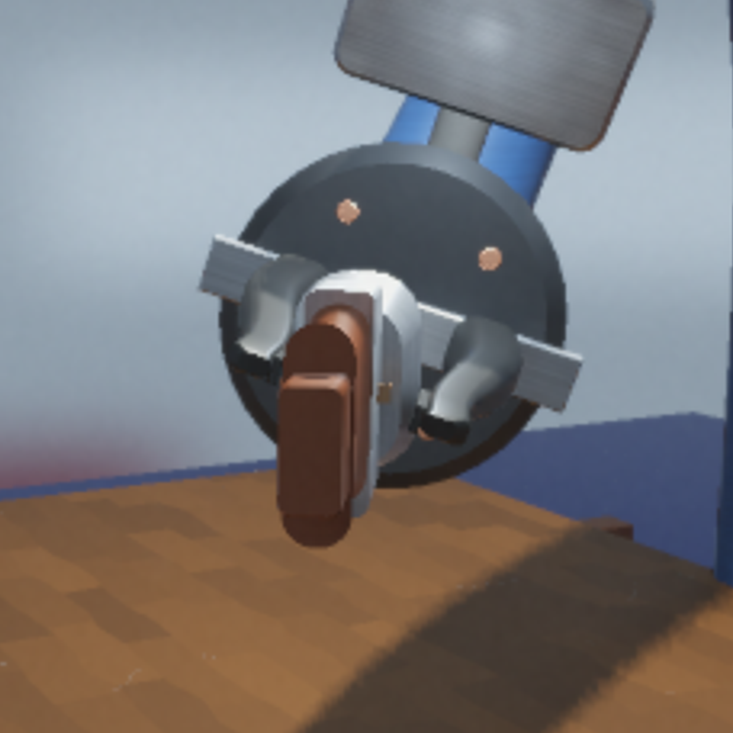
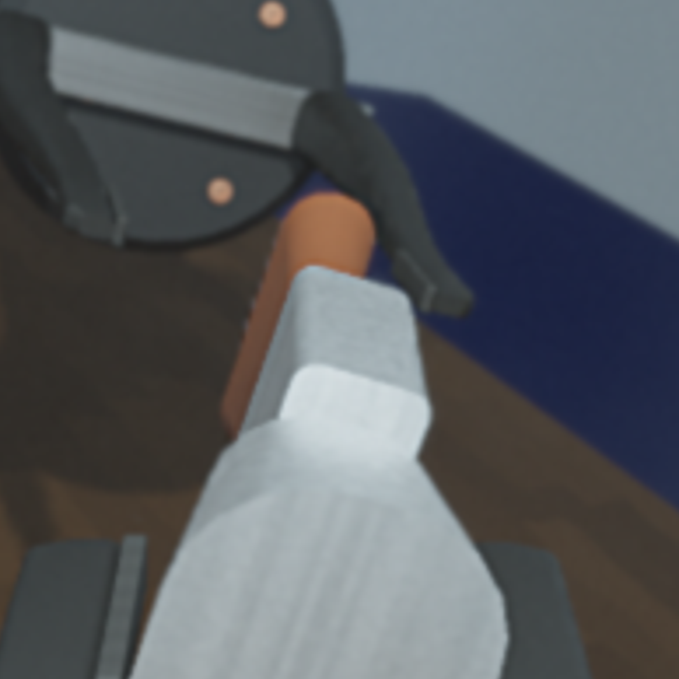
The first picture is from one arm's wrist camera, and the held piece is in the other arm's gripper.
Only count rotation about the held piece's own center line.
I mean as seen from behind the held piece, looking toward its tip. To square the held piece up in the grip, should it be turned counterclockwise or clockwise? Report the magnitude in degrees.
counterclockwise, 17°
